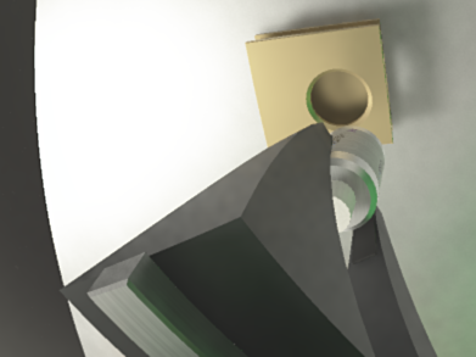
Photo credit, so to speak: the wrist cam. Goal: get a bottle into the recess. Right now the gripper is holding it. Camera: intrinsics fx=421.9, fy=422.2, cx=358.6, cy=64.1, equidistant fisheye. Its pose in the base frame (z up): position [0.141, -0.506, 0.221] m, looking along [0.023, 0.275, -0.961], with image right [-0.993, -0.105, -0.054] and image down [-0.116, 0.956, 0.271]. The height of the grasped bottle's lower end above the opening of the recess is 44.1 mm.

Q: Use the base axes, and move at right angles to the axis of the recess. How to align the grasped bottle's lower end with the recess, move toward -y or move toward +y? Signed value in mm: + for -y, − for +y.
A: 7
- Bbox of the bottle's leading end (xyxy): [325, 129, 380, 180]
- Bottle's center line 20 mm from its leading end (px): [345, 173]
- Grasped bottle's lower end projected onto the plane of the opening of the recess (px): [358, 115]
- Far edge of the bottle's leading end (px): [347, 180]
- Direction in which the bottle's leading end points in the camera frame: [0.12, -0.13, 0.98]

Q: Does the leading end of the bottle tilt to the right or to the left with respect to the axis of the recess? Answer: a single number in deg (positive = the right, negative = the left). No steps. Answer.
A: 6

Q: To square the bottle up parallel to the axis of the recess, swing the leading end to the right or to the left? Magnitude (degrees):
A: 6 degrees left
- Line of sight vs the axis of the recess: 21 degrees

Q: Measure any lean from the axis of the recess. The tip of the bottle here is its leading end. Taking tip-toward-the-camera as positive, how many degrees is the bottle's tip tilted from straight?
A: -7 degrees

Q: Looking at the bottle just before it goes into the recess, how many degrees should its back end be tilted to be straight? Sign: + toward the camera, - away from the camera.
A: -7°

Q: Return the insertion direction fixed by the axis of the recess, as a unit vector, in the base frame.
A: [0.00, 0.00, -1.00]
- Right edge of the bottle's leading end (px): [379, 161]
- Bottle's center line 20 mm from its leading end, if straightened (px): [349, 180]
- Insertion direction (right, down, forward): [0.05, -0.27, 0.96]
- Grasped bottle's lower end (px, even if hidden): [353, 155]
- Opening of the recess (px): [338, 100]
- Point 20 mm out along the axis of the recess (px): [334, 115]

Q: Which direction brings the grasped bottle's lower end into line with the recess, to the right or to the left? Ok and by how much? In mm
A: 12 mm left

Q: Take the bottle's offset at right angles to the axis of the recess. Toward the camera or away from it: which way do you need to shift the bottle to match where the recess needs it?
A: Toward

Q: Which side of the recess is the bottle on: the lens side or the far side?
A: the far side
